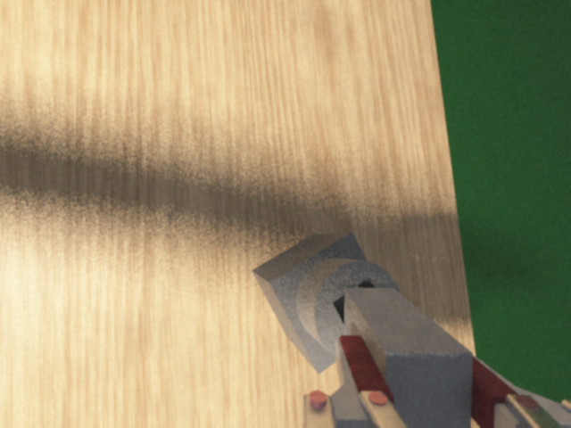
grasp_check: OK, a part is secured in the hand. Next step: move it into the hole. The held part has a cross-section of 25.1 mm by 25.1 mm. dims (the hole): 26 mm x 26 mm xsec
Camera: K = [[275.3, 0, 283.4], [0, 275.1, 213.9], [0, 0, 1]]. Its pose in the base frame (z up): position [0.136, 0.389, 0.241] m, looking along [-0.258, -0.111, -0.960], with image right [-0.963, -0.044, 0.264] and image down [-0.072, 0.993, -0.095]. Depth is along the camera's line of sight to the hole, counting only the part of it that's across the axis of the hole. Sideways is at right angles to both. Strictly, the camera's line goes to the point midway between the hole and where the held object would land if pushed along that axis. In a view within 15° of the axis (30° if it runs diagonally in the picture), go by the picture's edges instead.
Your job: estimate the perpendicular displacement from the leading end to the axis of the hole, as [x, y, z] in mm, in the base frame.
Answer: [-0.4, 1.1, 0.0]

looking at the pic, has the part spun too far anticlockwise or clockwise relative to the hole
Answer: clockwise

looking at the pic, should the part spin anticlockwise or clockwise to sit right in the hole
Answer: anticlockwise

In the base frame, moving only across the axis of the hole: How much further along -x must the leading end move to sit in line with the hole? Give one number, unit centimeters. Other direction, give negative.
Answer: 0.04
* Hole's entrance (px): [362, 310]
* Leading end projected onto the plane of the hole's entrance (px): [361, 308]

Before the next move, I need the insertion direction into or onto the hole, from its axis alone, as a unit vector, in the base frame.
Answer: [0.00, 0.00, -1.00]
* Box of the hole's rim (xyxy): [332, 277, 390, 345]
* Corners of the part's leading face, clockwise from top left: [344, 287], [393, 288], [392, 335], [344, 334]
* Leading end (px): [368, 311]
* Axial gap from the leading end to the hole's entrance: 0.68 cm

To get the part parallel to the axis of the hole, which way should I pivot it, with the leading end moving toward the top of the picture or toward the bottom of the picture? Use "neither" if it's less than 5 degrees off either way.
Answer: Down

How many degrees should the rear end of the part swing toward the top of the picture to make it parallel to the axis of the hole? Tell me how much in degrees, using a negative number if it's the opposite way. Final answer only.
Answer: 14

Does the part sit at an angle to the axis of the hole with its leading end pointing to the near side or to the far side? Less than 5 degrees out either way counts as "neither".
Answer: Far side

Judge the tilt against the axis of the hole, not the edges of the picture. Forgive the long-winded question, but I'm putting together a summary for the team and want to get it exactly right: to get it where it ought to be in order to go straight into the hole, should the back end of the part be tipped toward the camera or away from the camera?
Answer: Away
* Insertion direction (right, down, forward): [-0.26, 0.10, 0.96]
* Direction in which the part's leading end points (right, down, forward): [0.03, -0.03, 1.00]
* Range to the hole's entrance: 16.5 cm

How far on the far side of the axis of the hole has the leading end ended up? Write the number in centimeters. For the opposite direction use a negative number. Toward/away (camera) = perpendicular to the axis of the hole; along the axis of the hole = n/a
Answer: -0.08
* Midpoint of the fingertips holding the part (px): [394, 351]
